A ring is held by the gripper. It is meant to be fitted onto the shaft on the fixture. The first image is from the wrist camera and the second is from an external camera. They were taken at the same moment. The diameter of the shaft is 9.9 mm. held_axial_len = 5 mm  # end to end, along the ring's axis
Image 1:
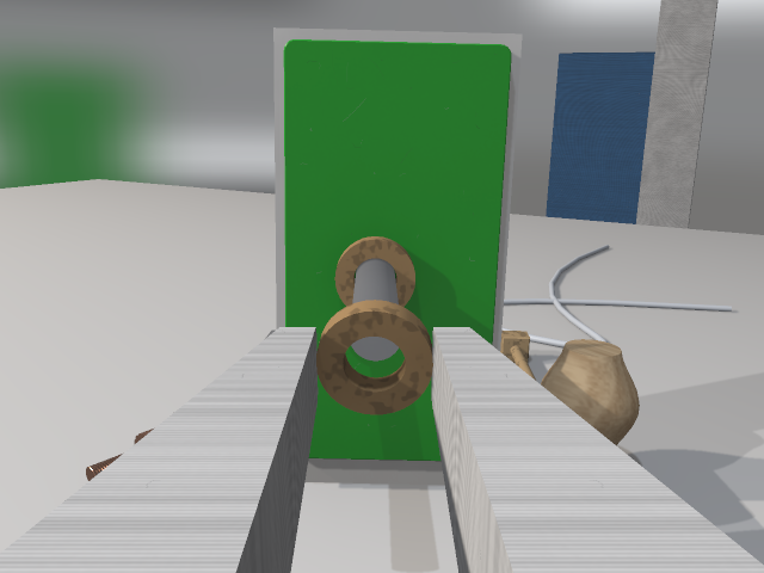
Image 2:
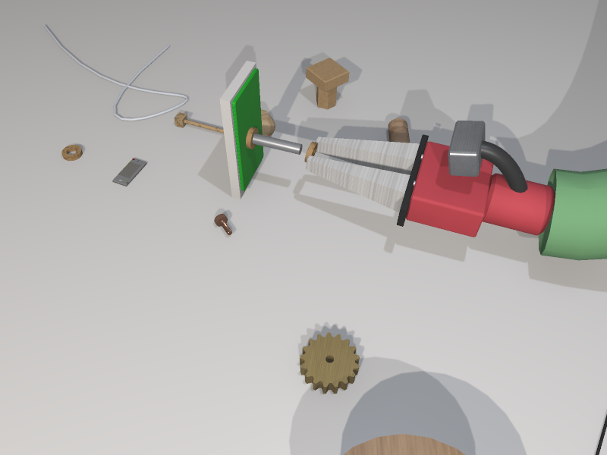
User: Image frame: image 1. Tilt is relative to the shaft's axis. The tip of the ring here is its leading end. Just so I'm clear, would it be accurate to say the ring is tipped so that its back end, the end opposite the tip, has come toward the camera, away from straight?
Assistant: No

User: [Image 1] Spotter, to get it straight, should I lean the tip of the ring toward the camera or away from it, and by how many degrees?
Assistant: Away from the camera, 9°
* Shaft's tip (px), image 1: (375,335)
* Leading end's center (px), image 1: (375,351)
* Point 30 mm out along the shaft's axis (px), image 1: (376,398)
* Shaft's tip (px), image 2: (300,149)
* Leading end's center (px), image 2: (308,151)
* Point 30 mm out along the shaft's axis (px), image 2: (332,156)
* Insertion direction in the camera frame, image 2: [-0.95, -0.25, 0.19]
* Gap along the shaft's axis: 8 mm
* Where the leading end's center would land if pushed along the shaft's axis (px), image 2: (300,149)
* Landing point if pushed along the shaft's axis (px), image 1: (375,337)

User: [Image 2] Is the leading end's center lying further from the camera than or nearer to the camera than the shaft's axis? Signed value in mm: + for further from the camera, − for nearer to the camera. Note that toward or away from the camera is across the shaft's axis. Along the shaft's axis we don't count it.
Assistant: 0

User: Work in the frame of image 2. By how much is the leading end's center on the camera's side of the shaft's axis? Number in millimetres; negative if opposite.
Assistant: 0
